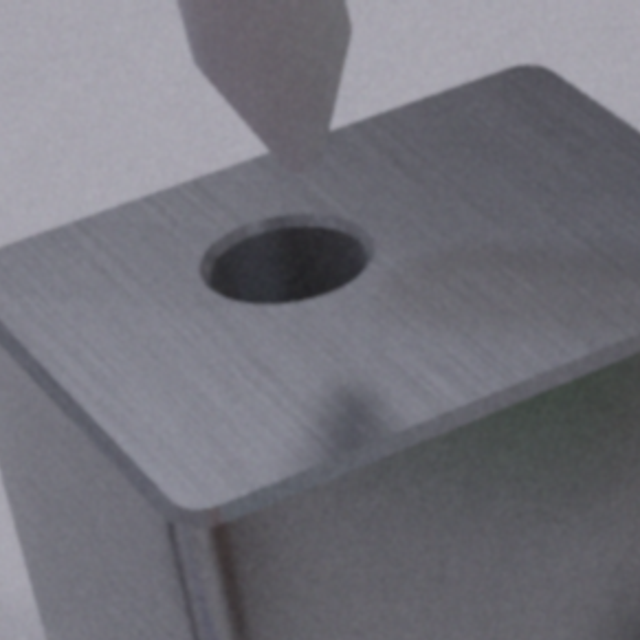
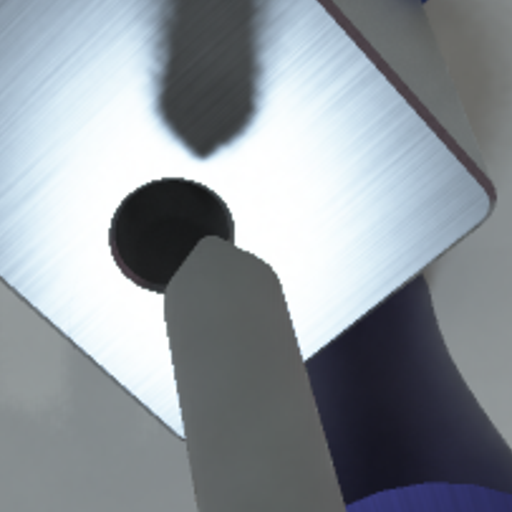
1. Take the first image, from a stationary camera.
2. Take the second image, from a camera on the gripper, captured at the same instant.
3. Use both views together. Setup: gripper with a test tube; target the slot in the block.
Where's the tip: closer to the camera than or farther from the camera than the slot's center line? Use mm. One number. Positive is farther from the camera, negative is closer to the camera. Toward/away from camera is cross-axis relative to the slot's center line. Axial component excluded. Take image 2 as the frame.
-3.5
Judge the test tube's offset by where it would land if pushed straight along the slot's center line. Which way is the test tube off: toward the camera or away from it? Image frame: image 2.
Toward the camera, 3.5 mm.
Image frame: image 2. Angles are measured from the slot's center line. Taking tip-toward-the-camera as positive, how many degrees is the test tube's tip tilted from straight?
2 degrees
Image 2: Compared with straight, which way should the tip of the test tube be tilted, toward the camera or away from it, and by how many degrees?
Away from the camera, 2°
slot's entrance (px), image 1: [287, 258]
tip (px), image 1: [303, 162]
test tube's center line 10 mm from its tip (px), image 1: [271, 37]
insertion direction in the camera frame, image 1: [0.03, 0.79, 0.61]
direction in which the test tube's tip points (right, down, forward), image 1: [0.07, 0.75, 0.66]
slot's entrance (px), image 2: [172, 237]
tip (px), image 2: [210, 248]
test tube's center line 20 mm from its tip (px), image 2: [238, 368]
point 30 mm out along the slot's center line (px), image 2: [181, 402]
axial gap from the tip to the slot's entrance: 9.8 mm
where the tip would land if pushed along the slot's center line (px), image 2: [206, 201]
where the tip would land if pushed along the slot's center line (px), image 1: [325, 283]
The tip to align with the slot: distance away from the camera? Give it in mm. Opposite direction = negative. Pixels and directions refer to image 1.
4.5
